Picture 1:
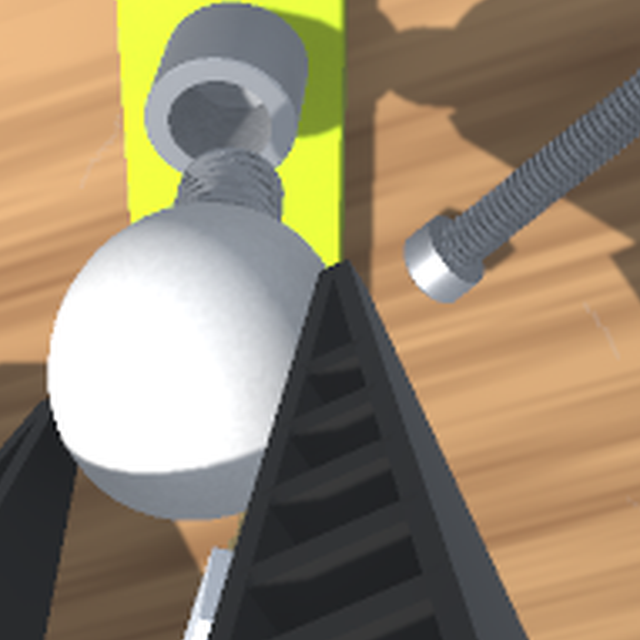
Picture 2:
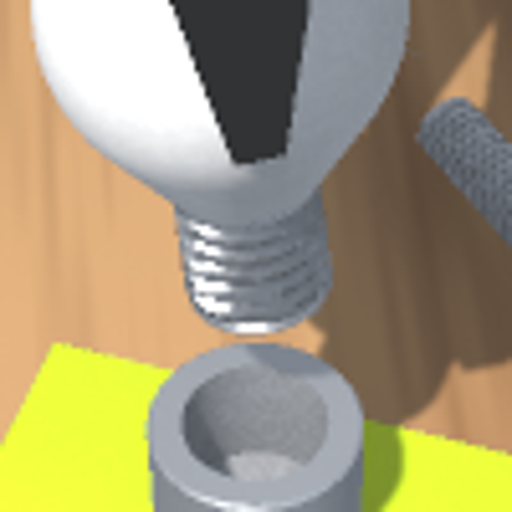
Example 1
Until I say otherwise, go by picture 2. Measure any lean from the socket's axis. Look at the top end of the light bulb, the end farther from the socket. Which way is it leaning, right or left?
Left

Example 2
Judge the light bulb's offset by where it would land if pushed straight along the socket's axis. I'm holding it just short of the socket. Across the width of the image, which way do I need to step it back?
To the left.

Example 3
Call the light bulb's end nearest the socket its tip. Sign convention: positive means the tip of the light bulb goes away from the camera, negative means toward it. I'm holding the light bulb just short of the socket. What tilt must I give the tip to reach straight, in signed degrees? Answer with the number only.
6

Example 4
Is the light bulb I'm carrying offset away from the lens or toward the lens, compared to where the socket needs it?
It's offset away from the lens.
